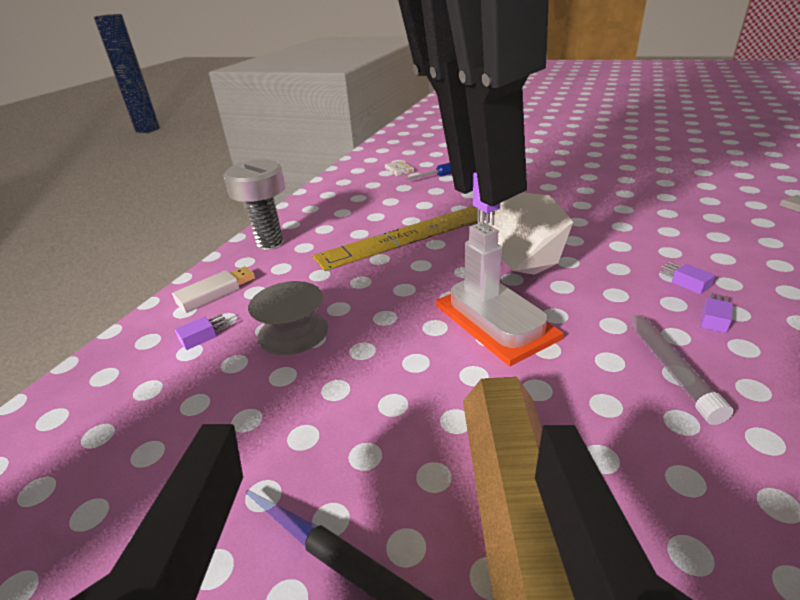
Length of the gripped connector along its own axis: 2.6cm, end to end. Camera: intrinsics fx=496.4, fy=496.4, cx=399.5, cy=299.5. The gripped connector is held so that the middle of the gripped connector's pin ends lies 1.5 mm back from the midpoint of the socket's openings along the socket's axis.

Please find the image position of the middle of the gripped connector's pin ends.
(485, 223)
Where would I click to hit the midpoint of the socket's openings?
(484, 228)
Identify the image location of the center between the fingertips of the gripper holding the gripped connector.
(489, 189)
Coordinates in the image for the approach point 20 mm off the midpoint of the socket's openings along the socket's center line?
(485, 190)
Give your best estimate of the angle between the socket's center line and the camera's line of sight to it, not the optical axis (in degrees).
63
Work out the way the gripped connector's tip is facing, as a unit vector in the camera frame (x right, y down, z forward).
[0.06, 0.82, 0.57]
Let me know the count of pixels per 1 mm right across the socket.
2.0
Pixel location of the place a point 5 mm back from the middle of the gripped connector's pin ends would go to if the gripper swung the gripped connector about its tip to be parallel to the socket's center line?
(486, 214)
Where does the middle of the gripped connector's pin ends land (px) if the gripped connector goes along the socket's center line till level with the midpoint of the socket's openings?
(485, 225)
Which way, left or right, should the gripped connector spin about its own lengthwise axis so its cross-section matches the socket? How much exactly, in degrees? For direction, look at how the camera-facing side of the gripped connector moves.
Can't tell exactly from this view: probably between 12 deg left and 16 deg right. I'd look again from closer, or from another side.
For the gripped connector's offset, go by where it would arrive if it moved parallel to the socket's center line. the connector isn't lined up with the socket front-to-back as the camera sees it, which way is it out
back, away from the camera
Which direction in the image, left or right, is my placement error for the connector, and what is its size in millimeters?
Right, 0.8 mm
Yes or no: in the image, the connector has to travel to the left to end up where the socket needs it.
Yes
